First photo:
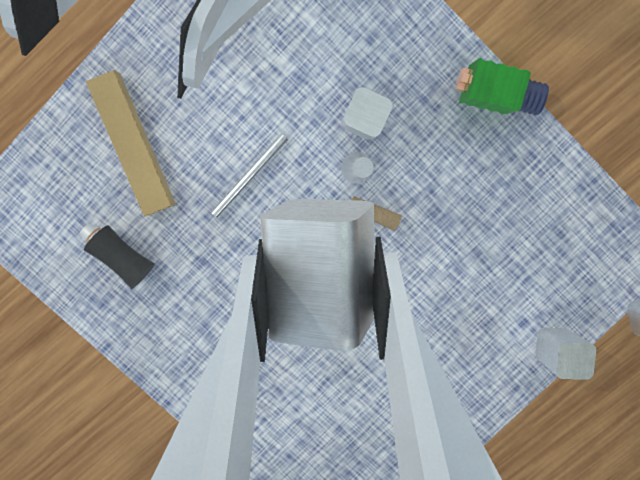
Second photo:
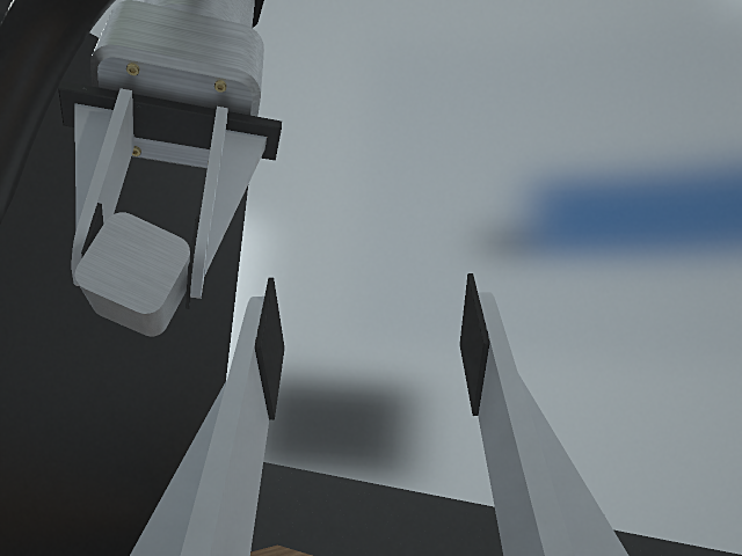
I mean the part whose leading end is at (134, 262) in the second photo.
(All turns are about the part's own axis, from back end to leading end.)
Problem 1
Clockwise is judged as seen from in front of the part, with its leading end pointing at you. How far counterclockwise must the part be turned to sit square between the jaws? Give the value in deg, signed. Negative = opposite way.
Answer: +19
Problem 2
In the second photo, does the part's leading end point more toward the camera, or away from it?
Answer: toward
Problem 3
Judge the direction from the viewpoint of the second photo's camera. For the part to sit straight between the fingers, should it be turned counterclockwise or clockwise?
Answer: counterclockwise
